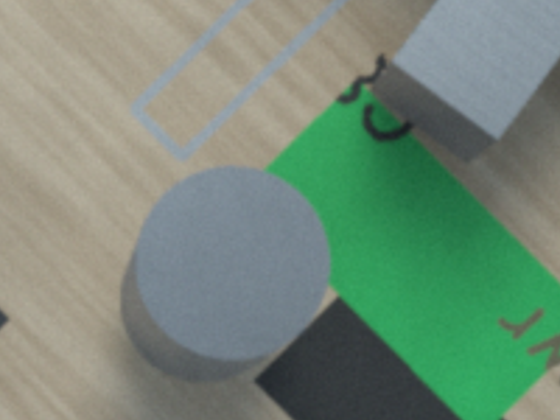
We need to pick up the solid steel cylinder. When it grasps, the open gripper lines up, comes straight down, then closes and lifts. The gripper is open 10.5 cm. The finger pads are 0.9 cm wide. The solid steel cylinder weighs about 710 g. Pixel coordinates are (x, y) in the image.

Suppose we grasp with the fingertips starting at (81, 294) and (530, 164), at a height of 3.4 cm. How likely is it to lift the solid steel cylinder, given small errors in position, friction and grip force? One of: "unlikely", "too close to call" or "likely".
likely
